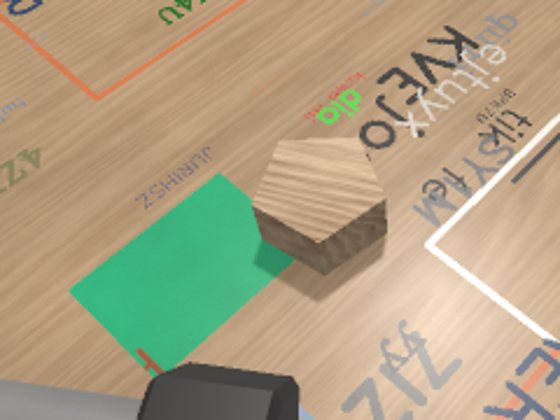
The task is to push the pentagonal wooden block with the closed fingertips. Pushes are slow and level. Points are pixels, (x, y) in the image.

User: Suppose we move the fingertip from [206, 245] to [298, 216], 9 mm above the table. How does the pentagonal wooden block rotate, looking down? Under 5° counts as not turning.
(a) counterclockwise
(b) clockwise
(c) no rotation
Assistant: c

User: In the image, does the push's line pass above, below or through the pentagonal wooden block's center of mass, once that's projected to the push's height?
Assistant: Through it
